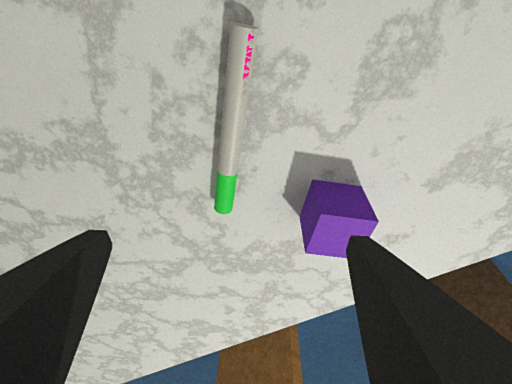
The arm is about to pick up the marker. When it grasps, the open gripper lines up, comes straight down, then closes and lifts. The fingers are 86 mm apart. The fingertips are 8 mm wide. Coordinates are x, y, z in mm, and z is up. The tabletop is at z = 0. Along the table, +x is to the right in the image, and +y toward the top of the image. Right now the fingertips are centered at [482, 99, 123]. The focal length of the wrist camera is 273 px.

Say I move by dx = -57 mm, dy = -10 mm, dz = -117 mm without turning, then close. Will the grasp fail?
Yes.

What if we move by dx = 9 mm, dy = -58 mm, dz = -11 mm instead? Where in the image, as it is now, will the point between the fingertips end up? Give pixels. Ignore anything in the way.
[253, 300]

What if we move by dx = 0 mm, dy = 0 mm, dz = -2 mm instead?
[229, 235]

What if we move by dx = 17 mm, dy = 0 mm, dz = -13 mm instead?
[273, 215]

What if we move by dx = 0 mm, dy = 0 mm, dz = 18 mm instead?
[222, 282]

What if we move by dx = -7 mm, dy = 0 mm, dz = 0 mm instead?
[209, 239]

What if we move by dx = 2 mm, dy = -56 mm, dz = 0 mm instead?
[238, 319]

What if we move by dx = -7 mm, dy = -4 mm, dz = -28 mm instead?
[220, 200]
